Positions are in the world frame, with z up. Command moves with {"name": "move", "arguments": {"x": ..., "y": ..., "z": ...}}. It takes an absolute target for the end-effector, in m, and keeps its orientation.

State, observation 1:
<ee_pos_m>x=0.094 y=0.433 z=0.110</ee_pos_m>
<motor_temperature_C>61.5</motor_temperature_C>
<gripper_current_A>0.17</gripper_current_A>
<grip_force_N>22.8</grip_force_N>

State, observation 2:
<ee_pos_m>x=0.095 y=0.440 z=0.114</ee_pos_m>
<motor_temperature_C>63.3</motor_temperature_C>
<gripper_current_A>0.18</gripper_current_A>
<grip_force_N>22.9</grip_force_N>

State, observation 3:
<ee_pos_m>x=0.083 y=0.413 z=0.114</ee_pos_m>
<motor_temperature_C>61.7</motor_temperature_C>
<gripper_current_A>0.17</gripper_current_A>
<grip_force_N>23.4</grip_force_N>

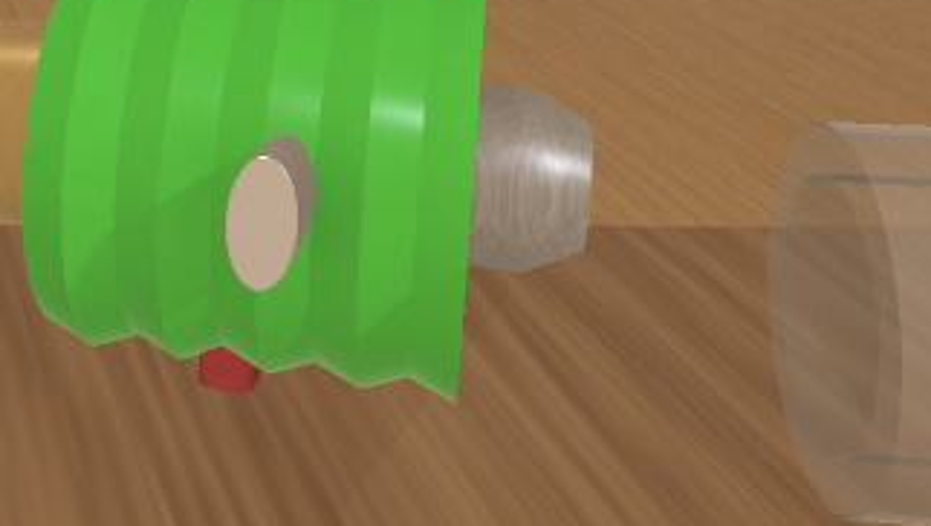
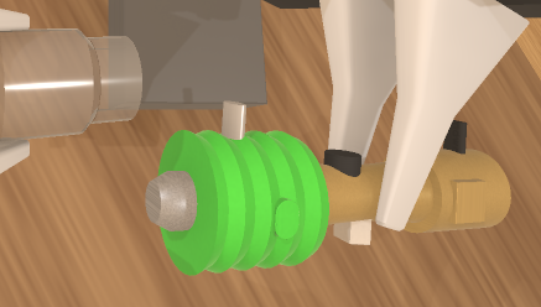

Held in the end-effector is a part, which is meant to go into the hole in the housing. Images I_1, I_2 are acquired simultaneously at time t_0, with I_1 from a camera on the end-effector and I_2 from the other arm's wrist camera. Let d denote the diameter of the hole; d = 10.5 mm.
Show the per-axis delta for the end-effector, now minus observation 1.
x=-0.011 y=-0.020 z=0.004
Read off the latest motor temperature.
61.7 C
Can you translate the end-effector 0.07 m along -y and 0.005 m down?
{"name": "move", "arguments": {"x": 0.083, "y": 0.343, "z": 0.109}}
